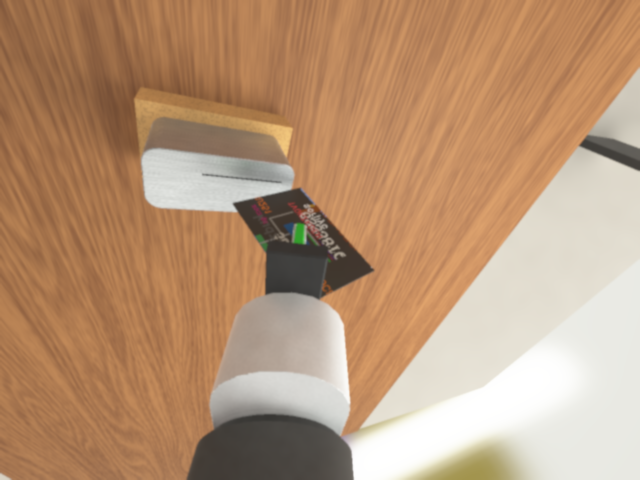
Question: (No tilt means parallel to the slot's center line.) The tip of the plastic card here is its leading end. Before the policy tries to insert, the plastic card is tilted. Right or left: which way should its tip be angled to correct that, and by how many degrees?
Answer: Right, 16 degrees

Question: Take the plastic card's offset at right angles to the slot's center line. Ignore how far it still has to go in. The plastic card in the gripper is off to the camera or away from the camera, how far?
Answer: Away from the camera, 11 mm.

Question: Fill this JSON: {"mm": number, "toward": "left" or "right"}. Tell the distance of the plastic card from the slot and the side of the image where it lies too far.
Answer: {"mm": 13, "toward": "right"}

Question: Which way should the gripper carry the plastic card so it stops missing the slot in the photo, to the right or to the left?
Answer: It should carry it to the left.

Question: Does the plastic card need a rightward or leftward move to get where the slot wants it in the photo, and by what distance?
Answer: Leftward, 13 mm

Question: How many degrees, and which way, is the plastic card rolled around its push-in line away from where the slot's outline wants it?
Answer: 6° counterclockwise.

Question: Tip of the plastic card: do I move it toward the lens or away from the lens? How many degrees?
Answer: Away from the lens, 14°
